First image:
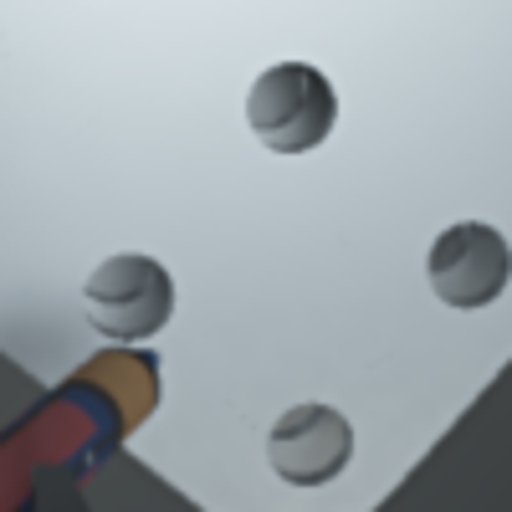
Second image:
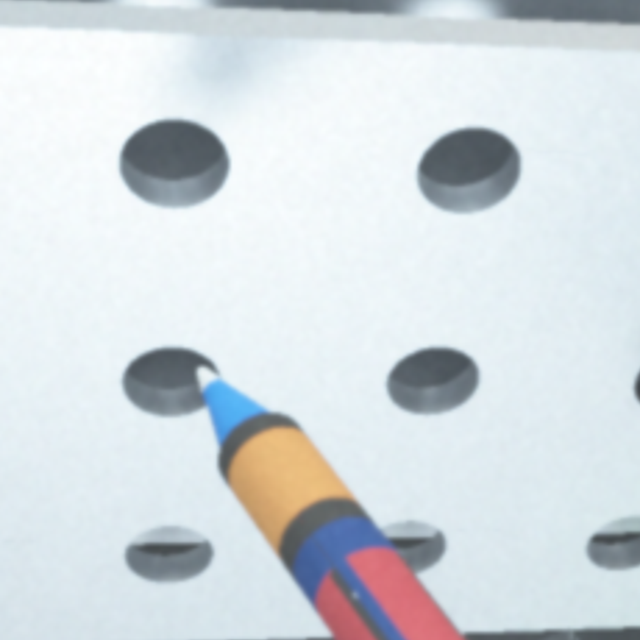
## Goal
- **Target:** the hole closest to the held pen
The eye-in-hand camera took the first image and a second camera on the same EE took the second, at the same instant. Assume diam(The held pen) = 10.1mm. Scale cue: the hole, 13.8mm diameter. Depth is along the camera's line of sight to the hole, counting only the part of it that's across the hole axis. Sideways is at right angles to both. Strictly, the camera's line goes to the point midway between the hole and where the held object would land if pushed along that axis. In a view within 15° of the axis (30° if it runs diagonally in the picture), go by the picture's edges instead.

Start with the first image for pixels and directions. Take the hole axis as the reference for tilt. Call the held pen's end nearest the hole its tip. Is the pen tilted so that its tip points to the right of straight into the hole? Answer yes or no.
yes
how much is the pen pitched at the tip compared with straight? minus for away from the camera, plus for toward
-10°
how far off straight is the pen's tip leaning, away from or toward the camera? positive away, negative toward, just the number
+10°
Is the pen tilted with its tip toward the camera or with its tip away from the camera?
It's tilted 10° with its tip away from the camera.
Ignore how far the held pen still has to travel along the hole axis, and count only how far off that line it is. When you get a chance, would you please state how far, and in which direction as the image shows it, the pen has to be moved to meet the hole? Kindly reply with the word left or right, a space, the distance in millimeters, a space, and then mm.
left 1 mm
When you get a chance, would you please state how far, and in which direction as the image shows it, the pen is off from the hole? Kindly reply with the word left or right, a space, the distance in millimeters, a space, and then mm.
right 1 mm
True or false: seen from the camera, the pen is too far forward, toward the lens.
True
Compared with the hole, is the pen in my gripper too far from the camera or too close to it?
It's too close to the camera.
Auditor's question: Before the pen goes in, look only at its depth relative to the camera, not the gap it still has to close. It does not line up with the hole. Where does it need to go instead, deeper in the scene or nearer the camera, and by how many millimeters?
Deeper in the scene, 2 mm
